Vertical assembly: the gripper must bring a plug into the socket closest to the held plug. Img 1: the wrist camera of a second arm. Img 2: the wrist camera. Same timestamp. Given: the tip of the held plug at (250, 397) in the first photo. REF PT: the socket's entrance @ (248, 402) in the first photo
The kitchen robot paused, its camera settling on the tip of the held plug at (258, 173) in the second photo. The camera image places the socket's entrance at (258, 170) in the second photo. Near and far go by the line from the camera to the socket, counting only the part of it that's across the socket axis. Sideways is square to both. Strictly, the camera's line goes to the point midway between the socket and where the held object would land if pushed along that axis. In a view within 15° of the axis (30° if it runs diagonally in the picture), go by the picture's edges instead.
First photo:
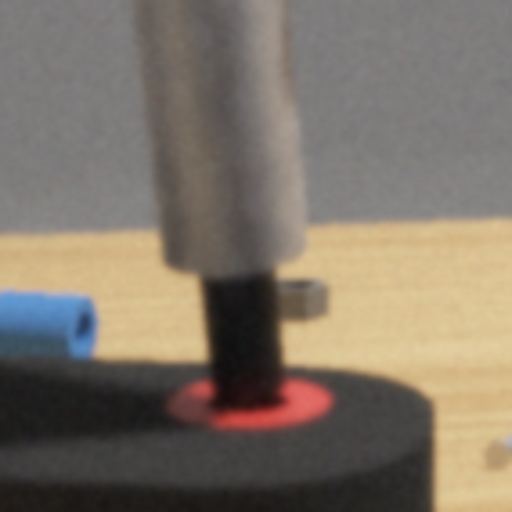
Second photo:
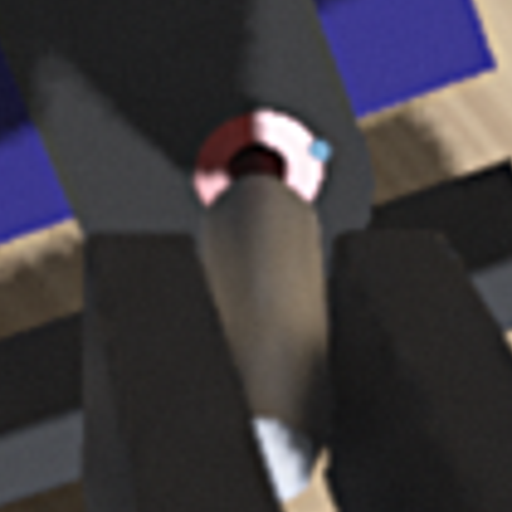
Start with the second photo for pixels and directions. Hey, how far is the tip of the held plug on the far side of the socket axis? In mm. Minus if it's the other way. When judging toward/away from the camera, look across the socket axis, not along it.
0
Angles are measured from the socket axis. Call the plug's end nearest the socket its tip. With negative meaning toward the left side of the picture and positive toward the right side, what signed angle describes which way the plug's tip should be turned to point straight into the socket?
-7°
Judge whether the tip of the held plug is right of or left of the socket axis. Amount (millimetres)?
0 mm
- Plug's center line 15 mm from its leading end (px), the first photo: (229, 197)
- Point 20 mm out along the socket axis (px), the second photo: (295, 274)
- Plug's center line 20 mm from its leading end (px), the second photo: (261, 276)
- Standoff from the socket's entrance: 0 mm
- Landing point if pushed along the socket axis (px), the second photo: (257, 172)
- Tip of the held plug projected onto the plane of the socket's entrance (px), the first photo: (250, 402)
